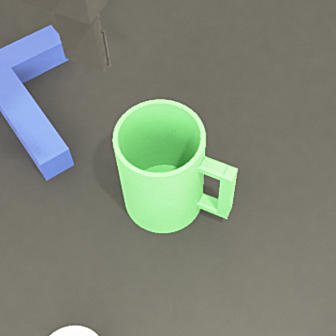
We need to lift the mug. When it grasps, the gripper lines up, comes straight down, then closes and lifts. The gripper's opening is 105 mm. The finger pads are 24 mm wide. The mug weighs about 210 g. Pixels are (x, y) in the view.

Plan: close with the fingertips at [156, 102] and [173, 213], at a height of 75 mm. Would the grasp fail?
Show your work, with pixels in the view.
Way in: clear.
The fingers overlap it by 26 mm from their tips.
Width at the pads: 70 mm
Once gripped, the pads press on it head-on.
Weight: about 210 g
Center of mass: [168, 175], 5 mm horizontally from the middle of where it's gripped
The pads can hold that.
Answer: No
